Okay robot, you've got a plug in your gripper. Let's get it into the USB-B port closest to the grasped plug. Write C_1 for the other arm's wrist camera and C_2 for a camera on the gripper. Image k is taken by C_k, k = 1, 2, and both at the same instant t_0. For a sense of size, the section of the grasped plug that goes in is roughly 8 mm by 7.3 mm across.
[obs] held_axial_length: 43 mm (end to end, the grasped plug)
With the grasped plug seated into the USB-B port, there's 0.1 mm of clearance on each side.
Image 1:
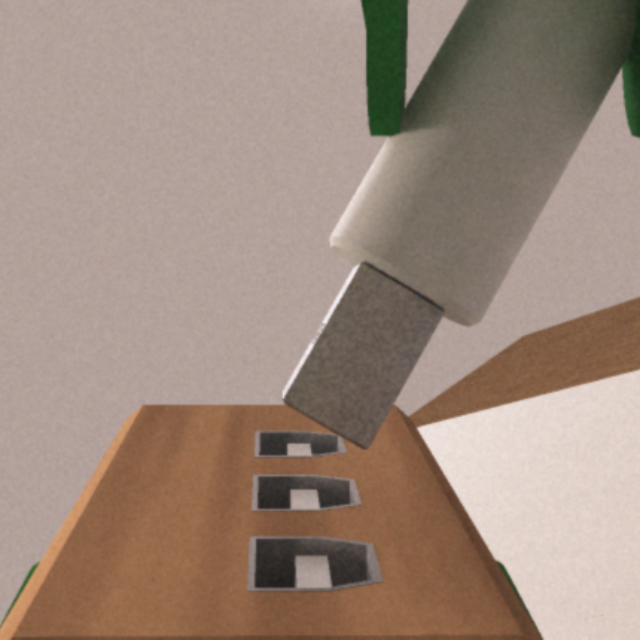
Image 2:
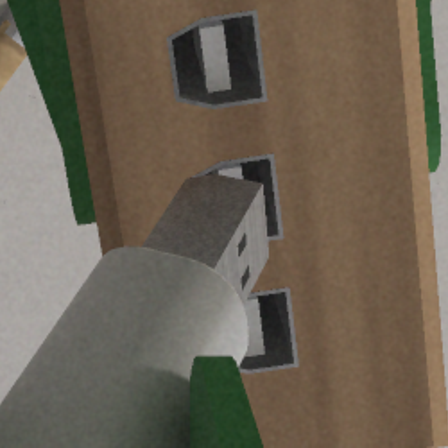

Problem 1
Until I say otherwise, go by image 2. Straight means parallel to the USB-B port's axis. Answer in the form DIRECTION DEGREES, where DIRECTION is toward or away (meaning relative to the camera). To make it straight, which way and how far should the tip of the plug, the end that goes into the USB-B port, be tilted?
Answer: away 3
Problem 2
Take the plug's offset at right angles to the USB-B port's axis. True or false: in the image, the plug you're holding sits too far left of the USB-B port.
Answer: True
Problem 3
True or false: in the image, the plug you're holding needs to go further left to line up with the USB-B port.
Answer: False
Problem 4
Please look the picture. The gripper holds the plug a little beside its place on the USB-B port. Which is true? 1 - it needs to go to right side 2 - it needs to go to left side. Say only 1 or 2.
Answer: 1
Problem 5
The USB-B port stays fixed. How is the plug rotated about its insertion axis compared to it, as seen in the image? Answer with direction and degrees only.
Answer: clockwise 3 degrees
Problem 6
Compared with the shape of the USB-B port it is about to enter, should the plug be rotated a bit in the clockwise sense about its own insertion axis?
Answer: No
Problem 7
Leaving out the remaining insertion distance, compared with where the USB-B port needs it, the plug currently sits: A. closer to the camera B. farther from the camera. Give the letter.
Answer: A
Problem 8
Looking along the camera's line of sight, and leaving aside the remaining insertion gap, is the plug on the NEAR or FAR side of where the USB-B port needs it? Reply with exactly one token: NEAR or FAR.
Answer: NEAR
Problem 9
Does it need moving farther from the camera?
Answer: Yes.
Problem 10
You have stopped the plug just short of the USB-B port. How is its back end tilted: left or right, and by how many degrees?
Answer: Left, 31°
